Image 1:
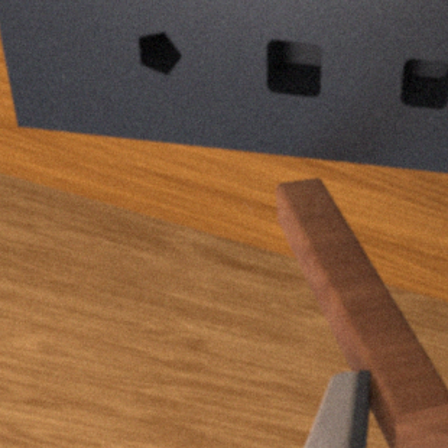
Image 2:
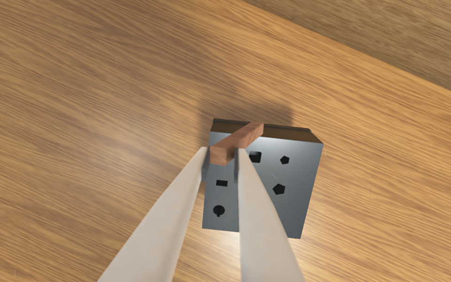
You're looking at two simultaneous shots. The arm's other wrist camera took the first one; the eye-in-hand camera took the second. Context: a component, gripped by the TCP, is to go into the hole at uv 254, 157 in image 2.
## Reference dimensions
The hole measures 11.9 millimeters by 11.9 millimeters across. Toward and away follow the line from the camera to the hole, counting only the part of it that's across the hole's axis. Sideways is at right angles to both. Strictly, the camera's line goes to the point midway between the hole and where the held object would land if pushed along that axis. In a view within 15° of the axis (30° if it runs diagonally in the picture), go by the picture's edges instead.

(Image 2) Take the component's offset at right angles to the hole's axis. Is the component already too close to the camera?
Yes

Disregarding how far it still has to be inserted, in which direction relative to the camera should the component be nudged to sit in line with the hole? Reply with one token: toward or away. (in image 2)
away

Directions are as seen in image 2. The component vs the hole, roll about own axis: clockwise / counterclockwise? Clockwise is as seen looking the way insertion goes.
Counterclockwise

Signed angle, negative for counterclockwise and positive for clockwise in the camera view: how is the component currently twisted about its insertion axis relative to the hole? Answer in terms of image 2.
-4°

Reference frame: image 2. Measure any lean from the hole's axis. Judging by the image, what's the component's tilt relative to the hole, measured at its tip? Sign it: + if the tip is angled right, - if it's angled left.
20°

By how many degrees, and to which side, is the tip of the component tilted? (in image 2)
20° to the right

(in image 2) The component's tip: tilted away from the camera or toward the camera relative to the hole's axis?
Away

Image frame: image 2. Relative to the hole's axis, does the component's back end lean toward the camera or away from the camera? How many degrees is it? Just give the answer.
Toward, 8°

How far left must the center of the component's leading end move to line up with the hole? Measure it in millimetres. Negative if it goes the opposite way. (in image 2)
9.0
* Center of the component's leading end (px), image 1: (300, 201)
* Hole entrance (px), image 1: (294, 69)
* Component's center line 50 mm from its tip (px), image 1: (366, 322)
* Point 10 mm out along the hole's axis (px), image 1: (287, 85)
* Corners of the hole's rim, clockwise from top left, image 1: (266, 38), (322, 45), (320, 98), (266, 92)
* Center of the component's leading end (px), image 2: (257, 127)
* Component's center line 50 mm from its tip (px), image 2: (237, 142)
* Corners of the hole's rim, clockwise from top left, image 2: (249, 150), (261, 151), (260, 163), (248, 161)
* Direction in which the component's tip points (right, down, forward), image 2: [0.41, -0.26, 0.88]
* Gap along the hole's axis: 3.8 mm
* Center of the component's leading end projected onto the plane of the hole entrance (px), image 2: (256, 126)
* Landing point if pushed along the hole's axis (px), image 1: (302, 194)

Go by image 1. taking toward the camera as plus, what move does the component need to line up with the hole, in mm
+28.5 mm

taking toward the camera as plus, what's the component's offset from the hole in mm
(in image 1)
-28.5 mm
